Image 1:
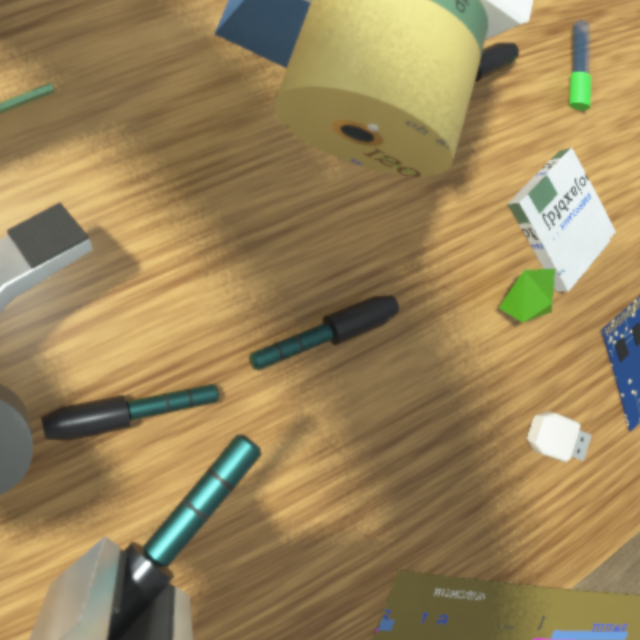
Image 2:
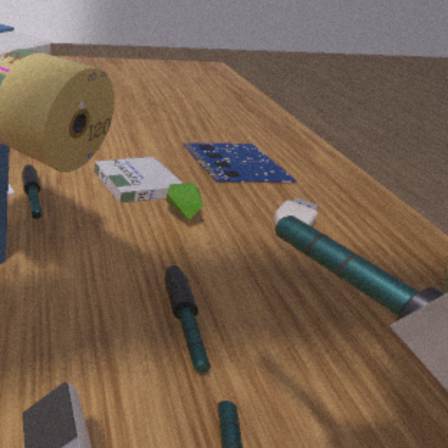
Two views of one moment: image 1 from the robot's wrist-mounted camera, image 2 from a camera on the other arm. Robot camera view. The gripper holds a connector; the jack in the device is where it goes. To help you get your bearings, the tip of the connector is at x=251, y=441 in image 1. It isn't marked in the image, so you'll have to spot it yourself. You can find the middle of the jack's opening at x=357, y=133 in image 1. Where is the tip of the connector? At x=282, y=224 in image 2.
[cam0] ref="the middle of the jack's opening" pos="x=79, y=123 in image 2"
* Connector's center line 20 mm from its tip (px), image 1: x=185, y=520
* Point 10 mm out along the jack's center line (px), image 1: x=341, y=179
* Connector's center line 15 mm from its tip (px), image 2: x=341, y=261
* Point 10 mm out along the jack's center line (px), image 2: x=104, y=133
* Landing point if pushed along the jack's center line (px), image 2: x=84, y=141
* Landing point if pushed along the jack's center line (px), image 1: x=355, y=148

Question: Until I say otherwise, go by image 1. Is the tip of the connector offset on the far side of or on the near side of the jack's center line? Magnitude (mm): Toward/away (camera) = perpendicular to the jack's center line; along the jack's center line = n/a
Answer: 8.5 mm to the far side

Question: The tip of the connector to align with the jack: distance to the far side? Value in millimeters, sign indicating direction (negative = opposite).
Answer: -8.5

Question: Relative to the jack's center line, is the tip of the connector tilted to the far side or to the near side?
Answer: Far side

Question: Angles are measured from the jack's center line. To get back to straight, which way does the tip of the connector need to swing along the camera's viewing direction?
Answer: Toward the camera

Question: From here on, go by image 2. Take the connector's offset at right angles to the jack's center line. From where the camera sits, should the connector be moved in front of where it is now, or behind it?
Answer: in front

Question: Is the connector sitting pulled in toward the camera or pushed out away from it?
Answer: Pushed out away from the camera, 7.0 mm.

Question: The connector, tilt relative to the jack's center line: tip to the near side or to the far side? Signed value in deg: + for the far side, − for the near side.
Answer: 18.0

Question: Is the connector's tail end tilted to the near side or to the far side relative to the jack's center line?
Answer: Near side
